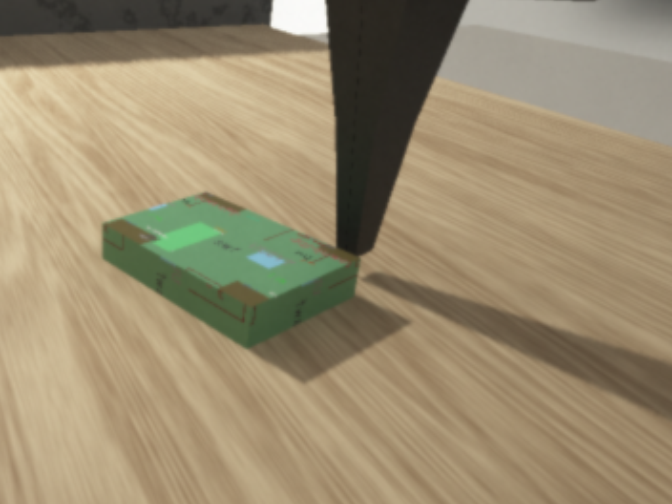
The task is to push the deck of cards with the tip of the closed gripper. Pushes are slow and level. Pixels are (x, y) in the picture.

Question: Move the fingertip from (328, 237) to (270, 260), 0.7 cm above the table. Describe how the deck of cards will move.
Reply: It slides, and turns clockwise by about 5° (seen from above).
